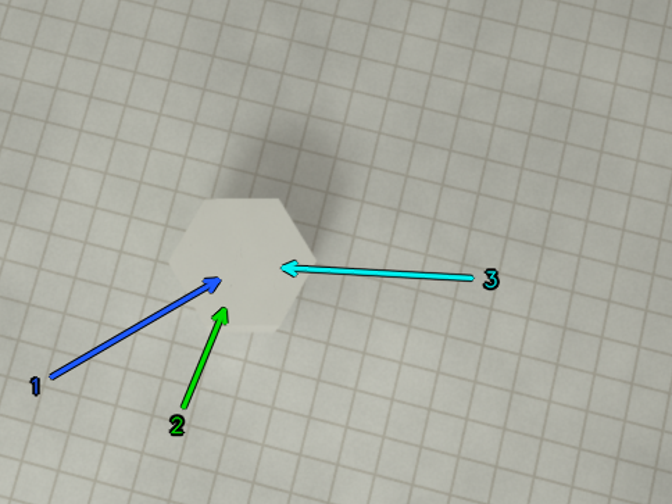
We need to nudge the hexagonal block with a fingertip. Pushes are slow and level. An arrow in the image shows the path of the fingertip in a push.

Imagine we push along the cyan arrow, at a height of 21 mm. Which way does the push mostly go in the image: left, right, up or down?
left

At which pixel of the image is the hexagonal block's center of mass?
(242, 270)

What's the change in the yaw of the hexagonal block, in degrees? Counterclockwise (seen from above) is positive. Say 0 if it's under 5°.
0
